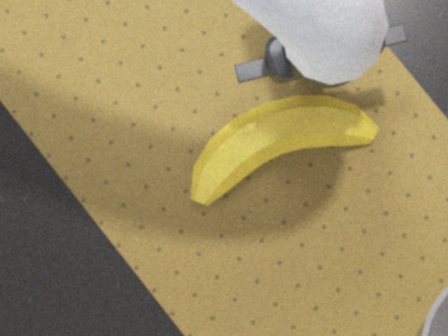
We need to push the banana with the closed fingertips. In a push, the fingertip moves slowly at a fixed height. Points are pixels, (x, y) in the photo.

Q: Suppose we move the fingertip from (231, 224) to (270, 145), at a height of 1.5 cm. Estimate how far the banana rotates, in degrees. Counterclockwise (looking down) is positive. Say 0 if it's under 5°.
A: -11
